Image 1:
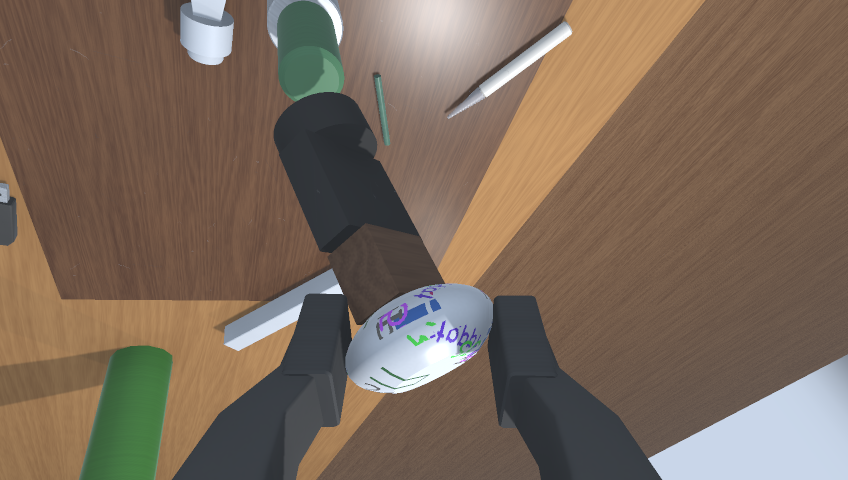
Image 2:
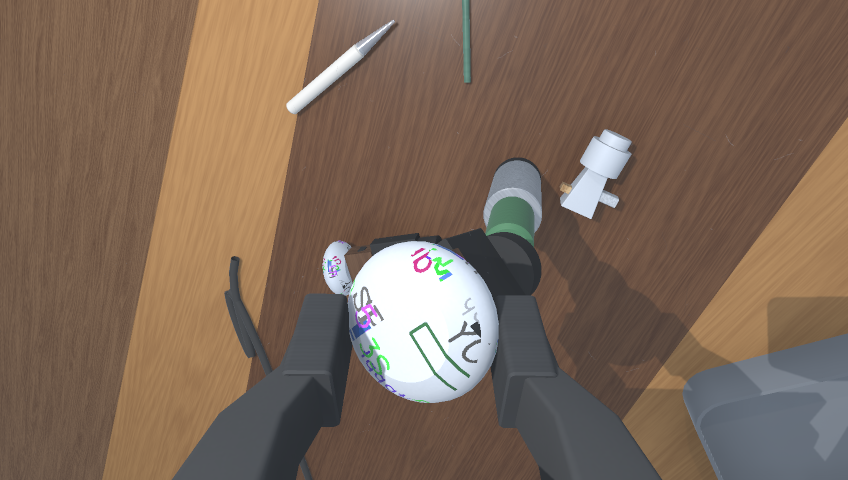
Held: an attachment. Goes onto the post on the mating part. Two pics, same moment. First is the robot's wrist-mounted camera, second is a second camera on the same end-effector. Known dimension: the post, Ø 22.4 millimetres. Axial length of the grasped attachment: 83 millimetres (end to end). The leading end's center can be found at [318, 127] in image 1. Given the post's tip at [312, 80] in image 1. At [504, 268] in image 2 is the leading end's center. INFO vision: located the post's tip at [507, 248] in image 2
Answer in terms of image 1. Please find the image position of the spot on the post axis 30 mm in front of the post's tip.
[318, 130]
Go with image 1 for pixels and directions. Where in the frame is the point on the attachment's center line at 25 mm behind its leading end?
[348, 188]
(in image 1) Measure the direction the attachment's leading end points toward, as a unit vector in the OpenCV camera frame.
[-0.44, -0.81, 0.39]
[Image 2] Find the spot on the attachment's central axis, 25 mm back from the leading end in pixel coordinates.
[483, 281]
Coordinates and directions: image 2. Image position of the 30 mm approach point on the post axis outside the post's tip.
[503, 280]
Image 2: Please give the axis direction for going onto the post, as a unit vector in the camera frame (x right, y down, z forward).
[0.22, -0.40, 0.89]
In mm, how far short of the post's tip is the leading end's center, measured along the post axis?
25 mm
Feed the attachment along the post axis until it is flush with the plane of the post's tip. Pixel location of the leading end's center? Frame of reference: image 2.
[508, 243]
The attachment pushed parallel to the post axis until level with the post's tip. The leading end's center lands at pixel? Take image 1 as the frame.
[313, 87]
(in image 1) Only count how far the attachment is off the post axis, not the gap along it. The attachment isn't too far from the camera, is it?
Yes, it is.
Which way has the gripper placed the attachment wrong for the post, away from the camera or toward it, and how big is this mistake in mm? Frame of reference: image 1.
Away from the camera, 3 mm.
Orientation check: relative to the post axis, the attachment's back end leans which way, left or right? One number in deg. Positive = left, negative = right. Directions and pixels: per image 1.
-15
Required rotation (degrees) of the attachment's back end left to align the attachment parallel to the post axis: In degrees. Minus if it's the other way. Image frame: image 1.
+15
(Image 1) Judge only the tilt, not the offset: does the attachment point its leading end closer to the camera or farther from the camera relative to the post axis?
closer
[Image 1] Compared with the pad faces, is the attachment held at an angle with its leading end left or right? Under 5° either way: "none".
left
